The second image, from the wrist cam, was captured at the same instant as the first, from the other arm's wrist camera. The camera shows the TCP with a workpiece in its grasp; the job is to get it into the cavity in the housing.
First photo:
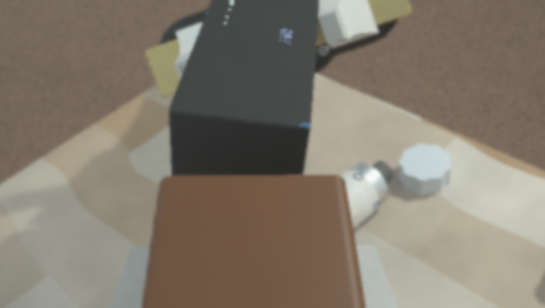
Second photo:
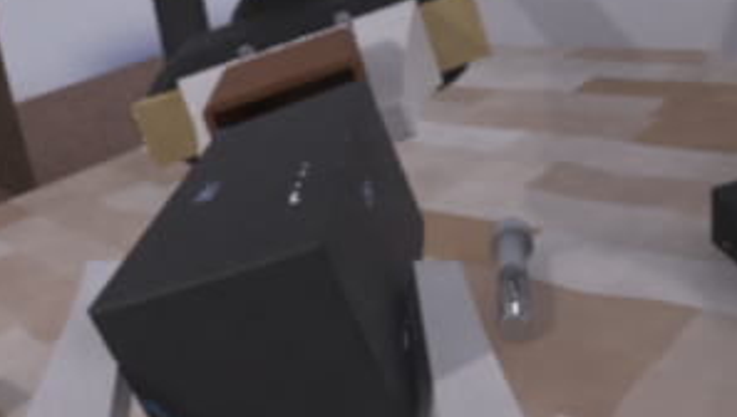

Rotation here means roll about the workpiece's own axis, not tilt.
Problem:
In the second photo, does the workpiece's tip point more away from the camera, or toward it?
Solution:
away
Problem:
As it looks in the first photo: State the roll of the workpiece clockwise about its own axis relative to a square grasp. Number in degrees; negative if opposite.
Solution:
24
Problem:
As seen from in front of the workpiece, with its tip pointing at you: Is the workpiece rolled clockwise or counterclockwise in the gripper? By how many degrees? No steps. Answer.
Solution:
clockwise, 24 degrees
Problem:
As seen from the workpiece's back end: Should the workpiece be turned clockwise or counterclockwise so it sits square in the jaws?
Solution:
clockwise
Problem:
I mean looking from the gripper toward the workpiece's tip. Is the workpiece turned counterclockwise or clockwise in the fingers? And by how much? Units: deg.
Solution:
counterclockwise, 24 degrees
